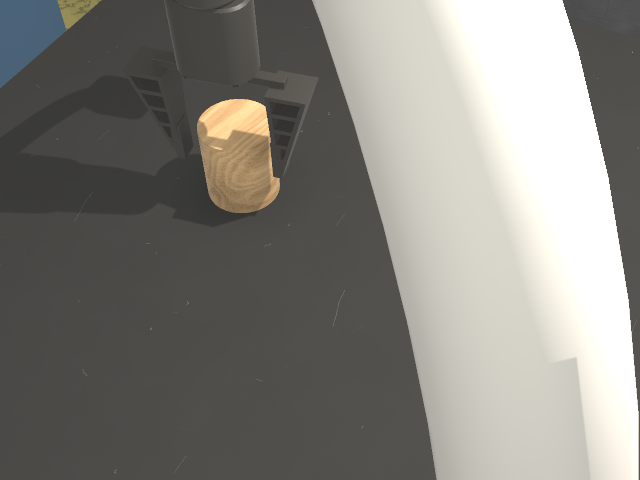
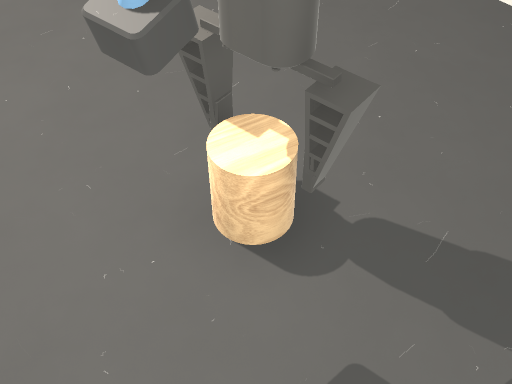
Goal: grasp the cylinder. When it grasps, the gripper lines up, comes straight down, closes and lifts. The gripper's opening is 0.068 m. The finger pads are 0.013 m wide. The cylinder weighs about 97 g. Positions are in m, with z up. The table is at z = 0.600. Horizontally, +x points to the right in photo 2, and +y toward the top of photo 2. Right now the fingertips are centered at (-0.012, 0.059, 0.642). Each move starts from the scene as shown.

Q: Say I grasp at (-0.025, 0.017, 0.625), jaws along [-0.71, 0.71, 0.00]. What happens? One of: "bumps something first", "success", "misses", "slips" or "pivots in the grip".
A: bumps something first

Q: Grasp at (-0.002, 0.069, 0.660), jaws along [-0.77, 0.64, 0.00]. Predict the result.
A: It slips out as the fingers close.

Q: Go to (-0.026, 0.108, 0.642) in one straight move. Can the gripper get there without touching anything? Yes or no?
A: No

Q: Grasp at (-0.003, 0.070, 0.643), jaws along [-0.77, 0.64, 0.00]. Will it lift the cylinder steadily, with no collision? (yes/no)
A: no

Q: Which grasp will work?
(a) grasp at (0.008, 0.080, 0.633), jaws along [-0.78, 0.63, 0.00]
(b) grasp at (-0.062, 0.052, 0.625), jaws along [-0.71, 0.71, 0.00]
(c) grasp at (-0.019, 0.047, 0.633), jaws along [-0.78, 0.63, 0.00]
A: (c)

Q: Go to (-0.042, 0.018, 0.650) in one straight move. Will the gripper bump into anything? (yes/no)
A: no
